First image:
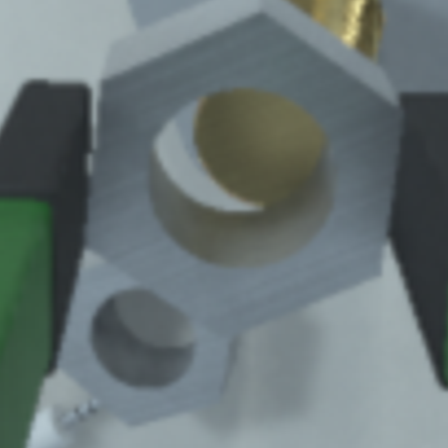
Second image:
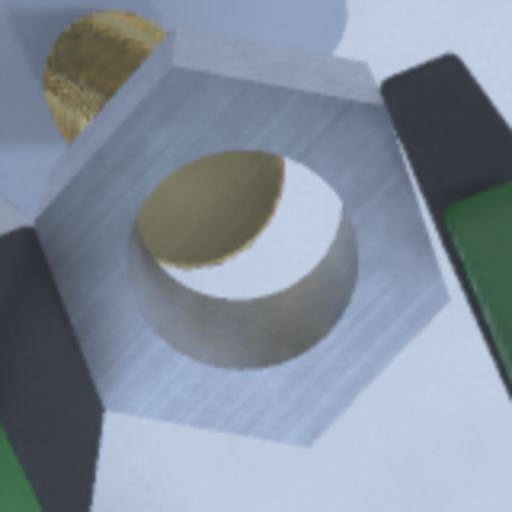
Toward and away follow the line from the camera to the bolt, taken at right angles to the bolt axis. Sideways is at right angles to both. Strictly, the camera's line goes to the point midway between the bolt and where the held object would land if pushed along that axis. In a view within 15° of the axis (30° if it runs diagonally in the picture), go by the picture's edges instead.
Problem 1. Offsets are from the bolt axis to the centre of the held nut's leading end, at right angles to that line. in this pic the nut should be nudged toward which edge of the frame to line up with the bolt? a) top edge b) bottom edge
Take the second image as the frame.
a
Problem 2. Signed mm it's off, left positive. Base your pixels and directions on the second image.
-4 mm
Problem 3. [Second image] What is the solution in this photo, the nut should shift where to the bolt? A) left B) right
A
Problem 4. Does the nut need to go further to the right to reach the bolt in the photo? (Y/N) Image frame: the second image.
N
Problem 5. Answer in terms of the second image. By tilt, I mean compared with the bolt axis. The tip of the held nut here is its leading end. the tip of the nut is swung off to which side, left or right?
right
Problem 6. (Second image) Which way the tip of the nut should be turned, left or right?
It should be turned to the left.
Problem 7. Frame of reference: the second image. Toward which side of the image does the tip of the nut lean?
Right
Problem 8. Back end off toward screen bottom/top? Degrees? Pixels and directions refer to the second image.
Toward screen bottom, 5°
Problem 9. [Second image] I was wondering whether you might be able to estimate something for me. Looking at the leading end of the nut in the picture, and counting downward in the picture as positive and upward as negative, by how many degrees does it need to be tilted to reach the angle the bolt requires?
+5°
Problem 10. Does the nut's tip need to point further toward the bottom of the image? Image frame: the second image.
Yes
